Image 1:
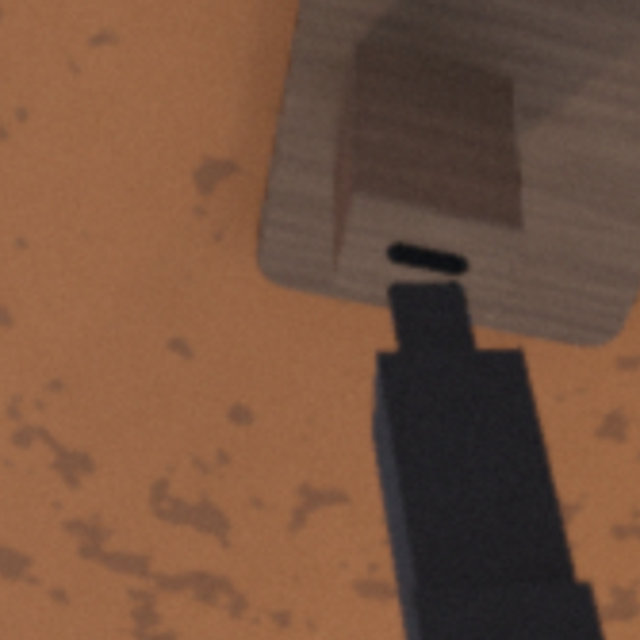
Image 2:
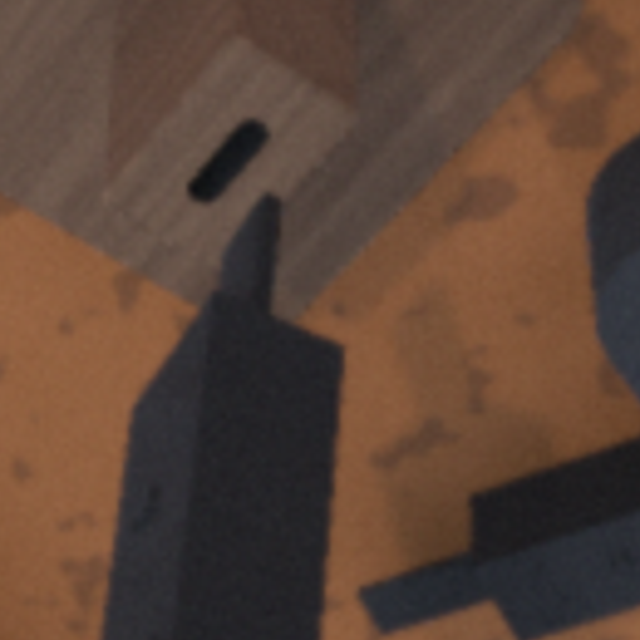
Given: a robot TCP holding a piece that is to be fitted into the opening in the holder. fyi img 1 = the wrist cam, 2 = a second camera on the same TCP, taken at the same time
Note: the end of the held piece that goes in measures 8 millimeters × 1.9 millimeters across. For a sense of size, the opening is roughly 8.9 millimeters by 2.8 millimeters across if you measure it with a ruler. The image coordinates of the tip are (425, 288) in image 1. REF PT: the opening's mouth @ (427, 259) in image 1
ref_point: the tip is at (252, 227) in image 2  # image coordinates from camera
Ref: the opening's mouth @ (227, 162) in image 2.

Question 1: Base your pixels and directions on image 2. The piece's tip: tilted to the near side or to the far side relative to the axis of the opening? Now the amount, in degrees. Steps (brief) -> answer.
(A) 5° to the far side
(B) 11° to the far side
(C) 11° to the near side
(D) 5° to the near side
If it were straight, the piece would be seen about 39° from end-on
It's seen about 44° from end-on
Its back end leans 44 - 39 = 5° to the far side, so its tip points to the near side
=> D
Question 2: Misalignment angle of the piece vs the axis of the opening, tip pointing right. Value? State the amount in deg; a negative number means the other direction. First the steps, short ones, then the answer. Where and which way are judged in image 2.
Tip at (252, 227)
30 mm back along its center line: (217, 541)
If it were straight, that would be at (247, 514)
The difference has a component of 28.9 px left
At about 14.3 px/mm, that's 28.9 / 14.3 = 2.0 mm
Its back end leans asin(2.0 / 30) = 4° that way, so its tip points right
=> 4
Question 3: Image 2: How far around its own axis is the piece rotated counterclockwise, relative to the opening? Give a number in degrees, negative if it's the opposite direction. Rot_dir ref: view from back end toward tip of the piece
10
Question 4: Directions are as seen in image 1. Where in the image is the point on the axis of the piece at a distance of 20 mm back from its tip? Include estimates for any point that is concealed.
(453, 428)
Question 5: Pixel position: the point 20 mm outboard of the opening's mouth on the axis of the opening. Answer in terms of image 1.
(431, 390)
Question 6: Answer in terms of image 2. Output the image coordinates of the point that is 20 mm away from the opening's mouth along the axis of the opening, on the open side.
(223, 339)
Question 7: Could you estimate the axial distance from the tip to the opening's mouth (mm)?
7.1
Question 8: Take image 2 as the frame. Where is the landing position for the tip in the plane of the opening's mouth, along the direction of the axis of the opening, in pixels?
(253, 167)
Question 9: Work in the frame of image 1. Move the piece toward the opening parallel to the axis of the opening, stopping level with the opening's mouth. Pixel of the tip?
(424, 243)
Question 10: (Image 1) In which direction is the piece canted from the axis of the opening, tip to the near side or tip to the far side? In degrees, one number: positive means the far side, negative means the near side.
-2
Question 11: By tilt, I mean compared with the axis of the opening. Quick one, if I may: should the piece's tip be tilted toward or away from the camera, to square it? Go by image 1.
Away
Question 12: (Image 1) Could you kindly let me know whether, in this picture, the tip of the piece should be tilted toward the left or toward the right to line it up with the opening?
The tip should be tilted toward the right.
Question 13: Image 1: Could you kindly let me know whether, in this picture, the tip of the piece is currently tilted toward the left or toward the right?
The tip is tilted toward the left.
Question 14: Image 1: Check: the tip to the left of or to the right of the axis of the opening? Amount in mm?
0.3 mm left
